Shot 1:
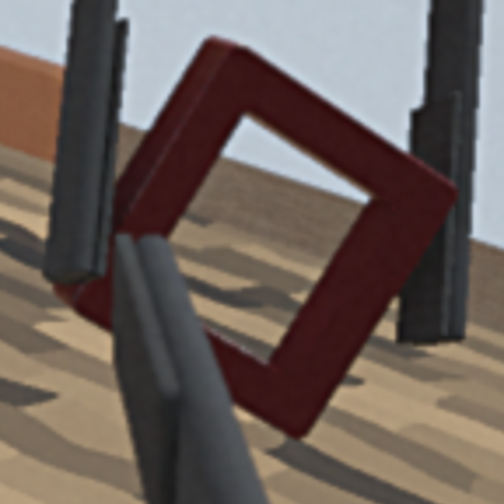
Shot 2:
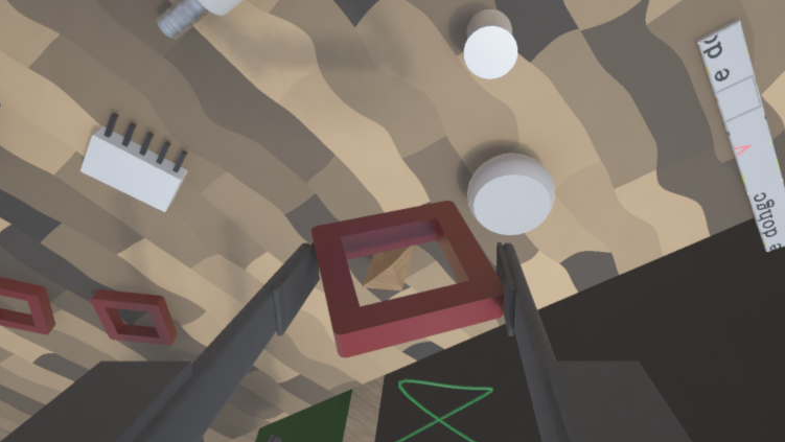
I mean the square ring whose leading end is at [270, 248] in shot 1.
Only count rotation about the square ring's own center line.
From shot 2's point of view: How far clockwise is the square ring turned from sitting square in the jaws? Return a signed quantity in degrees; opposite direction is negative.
-19

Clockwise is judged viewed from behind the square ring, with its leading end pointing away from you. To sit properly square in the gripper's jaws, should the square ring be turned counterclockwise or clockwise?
clockwise
